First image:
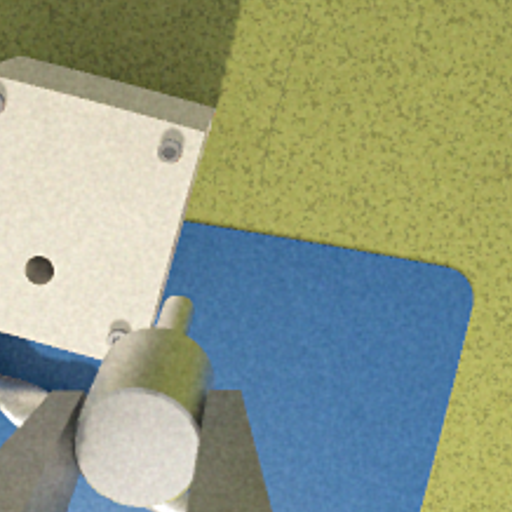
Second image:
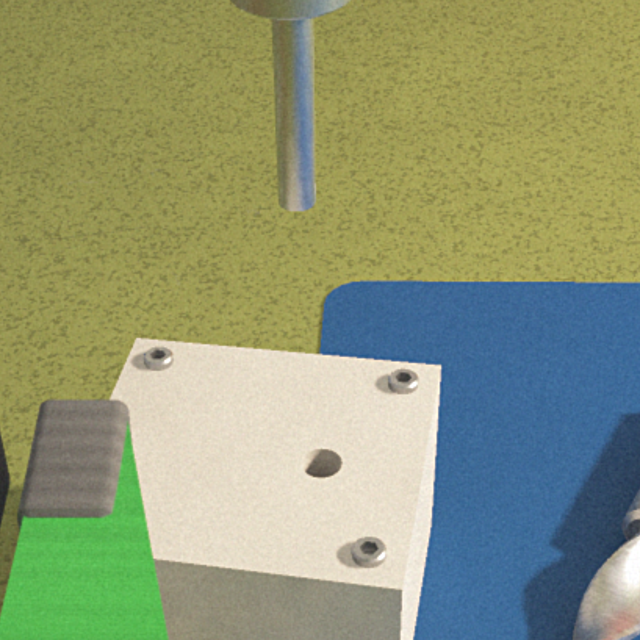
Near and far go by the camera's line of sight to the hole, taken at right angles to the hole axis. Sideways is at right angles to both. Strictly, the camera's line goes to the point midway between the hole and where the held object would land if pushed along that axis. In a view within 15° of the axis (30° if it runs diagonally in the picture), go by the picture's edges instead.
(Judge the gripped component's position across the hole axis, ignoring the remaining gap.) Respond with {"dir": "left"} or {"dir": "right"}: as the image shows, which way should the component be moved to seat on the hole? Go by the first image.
{"dir": "left"}
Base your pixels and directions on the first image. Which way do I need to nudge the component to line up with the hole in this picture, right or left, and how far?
Left, 27.3 mm
